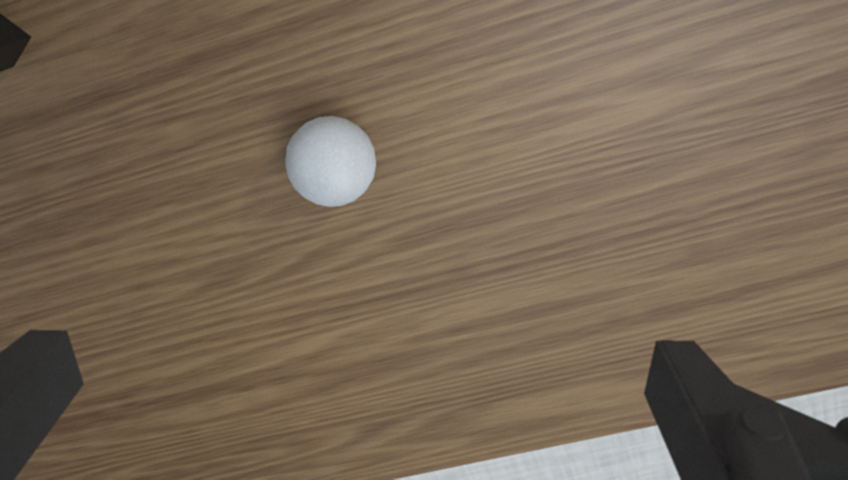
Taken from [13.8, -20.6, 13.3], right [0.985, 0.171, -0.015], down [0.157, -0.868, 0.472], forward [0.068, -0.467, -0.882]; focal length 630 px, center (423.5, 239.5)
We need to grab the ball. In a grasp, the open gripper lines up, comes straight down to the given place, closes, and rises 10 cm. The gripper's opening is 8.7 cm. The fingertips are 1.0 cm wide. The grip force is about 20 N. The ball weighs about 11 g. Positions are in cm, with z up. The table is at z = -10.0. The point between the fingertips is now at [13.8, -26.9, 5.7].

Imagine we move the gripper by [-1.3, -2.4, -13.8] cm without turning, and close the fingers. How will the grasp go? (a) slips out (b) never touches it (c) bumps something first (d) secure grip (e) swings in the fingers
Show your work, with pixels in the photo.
Open fingertips: [236, 162] and [476, 165]
Their height above the table: 1.9 cm
Way in: clear.
The fingers overlap it by 1.3 cm from their tips.
Width at the pads: 3.1 cm
Once gripped, the pads press on it about 10° from head-on.
Weight: about 11 g
Center of mass: [331, 161], 0.1 cm horizontally from the middle of where it's gripped
The pads can hold that.
Answer: d
